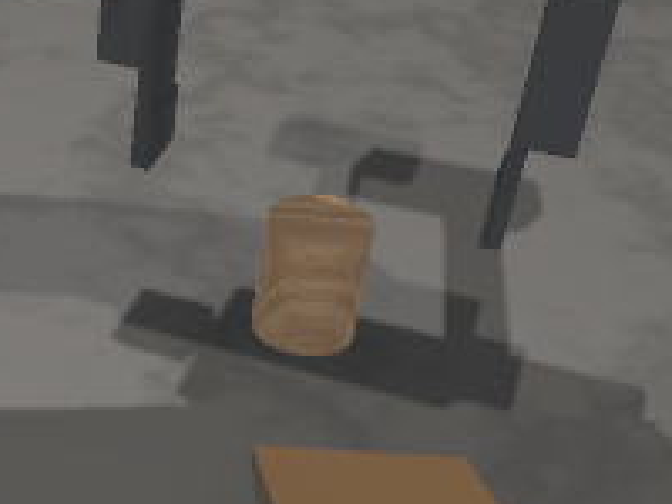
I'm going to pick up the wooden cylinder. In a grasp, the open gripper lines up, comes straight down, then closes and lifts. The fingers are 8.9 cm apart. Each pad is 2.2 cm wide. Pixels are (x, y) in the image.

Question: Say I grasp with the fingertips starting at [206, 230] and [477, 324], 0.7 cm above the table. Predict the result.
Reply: It slips out as the fingers close.
